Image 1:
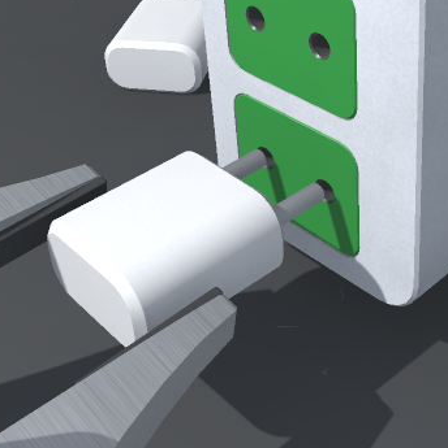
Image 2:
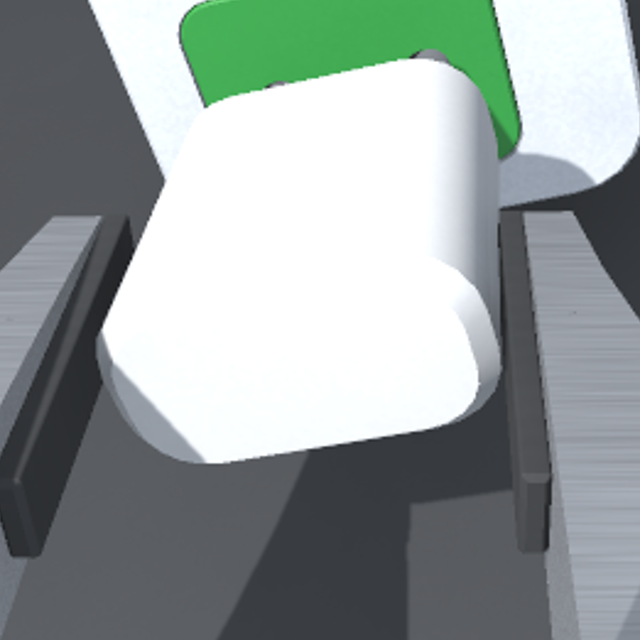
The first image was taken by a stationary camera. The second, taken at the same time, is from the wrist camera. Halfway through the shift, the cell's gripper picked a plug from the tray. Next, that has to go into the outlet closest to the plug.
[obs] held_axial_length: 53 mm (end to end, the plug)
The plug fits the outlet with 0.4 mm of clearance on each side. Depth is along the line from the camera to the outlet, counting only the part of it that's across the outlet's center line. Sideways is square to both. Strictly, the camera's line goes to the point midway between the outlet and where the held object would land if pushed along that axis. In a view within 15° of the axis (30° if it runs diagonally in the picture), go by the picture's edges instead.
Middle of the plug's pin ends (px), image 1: (289, 173)
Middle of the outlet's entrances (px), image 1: (294, 174)
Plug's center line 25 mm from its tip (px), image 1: (202, 223)
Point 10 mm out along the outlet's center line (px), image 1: (262, 194)
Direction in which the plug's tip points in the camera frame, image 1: [0.76, -0.37, 0.53]
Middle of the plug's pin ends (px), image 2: (357, 79)
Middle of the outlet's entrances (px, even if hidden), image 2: (354, 86)
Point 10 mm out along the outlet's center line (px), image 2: (349, 126)
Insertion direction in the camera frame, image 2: [-0.01, -0.50, 0.87]
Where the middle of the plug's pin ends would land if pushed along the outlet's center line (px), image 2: (358, 69)
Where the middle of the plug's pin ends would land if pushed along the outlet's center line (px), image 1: (297, 168)
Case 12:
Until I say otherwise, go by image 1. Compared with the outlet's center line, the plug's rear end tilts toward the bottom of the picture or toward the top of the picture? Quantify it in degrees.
2° up
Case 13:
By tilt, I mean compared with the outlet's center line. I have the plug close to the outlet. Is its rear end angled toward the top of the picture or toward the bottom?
Top
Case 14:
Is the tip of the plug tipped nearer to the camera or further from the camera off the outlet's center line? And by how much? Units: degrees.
1° nearer
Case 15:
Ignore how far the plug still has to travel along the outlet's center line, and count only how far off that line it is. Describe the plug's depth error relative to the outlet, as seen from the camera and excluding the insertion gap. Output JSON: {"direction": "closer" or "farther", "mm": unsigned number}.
{"direction": "closer", "mm": 2}
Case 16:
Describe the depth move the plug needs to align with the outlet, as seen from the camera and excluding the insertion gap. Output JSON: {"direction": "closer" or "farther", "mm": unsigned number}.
{"direction": "farther", "mm": 2}
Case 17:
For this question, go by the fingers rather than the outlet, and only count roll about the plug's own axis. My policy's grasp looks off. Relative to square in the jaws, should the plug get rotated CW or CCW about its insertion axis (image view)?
CW
